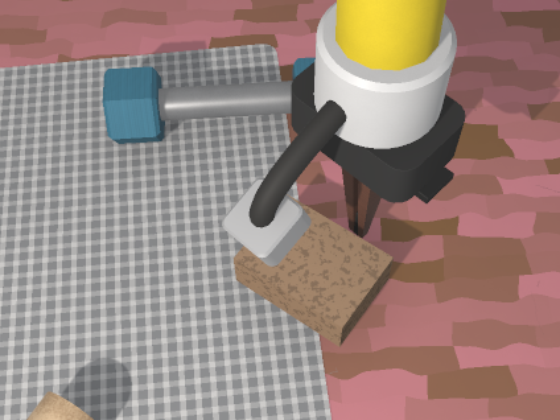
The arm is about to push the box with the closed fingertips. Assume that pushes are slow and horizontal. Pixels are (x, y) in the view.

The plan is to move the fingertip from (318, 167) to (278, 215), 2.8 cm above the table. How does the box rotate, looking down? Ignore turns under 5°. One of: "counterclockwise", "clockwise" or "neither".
counterclockwise
